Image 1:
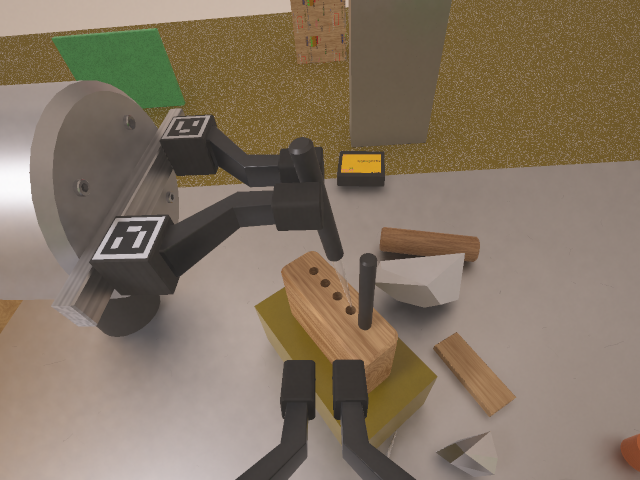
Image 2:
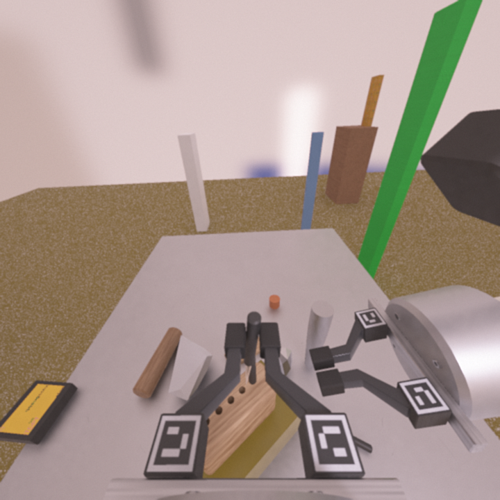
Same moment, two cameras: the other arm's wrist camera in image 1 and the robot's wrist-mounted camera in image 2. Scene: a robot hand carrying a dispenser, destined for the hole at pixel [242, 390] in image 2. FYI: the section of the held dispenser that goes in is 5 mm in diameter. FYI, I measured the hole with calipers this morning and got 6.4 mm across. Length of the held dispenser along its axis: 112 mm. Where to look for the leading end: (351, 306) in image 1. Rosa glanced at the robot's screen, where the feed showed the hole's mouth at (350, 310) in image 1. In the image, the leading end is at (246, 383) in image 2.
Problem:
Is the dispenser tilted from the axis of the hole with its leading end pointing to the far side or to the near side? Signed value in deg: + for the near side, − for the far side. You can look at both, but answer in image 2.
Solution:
-9
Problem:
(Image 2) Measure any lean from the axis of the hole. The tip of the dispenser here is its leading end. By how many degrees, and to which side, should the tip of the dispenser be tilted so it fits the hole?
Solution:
4° to the right
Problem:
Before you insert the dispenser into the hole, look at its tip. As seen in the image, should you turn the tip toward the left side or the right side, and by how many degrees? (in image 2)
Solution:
The right side, 4 degrees
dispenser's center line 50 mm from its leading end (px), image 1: (335, 257)
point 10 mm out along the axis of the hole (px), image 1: (350, 301)
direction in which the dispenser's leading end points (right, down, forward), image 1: [0.21, 0.59, 0.78]
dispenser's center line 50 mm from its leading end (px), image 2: (248, 361)
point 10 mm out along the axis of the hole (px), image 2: (241, 384)
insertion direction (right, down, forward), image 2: [0.04, 0.83, 0.55]
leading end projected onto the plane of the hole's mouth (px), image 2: (246, 389)
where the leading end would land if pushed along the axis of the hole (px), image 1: (351, 316)
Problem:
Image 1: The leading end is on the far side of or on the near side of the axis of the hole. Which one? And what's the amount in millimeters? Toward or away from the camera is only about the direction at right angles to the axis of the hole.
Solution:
near side, 4 mm
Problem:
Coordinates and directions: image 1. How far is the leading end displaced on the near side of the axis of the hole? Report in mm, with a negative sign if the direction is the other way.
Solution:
4
